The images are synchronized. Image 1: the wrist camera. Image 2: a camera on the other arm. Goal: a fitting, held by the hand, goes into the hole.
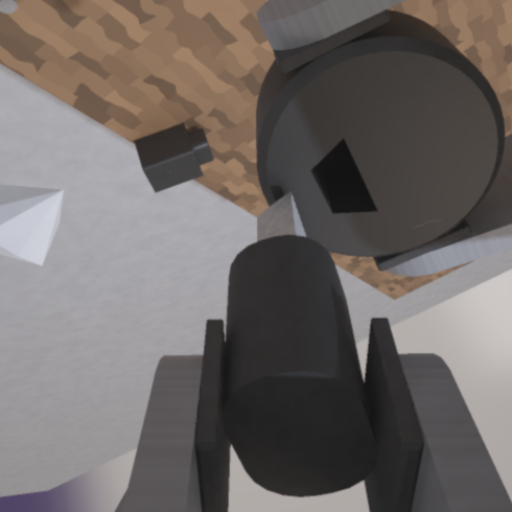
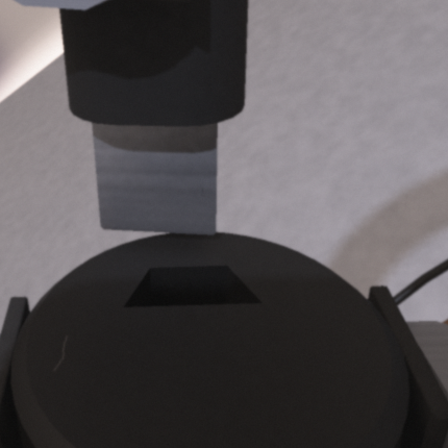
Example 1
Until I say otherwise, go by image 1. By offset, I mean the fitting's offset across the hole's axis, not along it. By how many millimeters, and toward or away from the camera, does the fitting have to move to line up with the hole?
5.8 mm toward the camera.

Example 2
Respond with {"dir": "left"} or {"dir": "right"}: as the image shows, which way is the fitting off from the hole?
{"dir": "left"}

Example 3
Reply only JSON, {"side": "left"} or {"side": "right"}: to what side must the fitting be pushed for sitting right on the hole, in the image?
{"side": "right"}

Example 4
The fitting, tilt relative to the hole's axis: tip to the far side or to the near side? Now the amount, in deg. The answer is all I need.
0.0°

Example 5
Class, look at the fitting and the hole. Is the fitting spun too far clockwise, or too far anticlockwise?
clockwise

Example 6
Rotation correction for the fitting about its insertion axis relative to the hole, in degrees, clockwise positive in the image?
-8.4
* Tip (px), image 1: (283, 230)
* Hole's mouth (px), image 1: (341, 184)
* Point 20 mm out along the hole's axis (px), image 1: (362, 262)
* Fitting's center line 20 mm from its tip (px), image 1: (291, 316)
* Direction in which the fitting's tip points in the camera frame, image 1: [0.02, -0.50, 0.86]
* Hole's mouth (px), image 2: (190, 285)
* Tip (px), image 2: (160, 219)
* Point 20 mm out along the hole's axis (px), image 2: (189, 112)
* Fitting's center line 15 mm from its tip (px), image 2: (157, 105)
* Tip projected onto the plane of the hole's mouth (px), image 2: (161, 229)
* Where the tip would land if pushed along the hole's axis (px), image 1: (283, 225)
